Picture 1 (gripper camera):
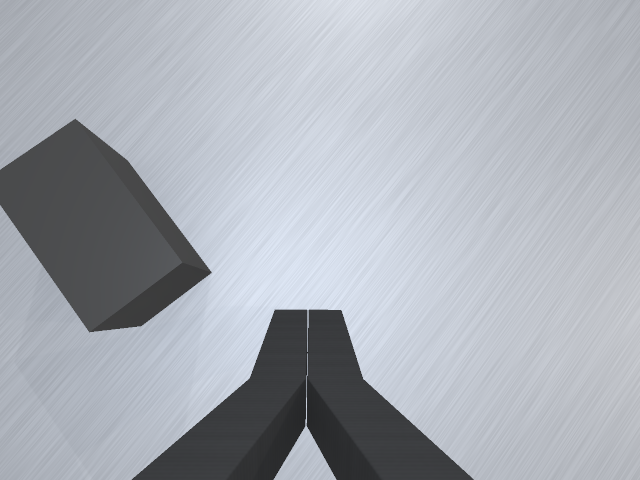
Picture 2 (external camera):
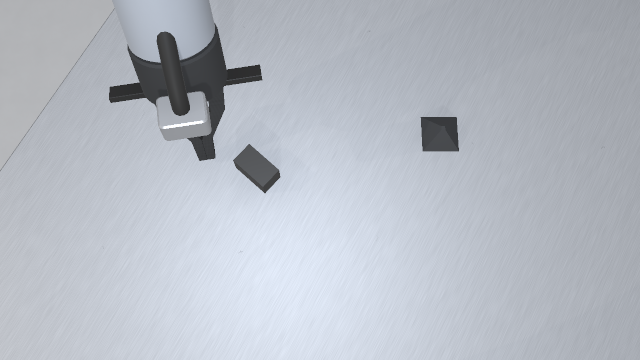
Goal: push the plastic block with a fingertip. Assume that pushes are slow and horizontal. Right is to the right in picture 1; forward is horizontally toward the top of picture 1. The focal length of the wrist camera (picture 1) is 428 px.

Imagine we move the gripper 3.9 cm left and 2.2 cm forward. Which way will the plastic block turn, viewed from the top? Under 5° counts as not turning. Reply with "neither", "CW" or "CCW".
CCW
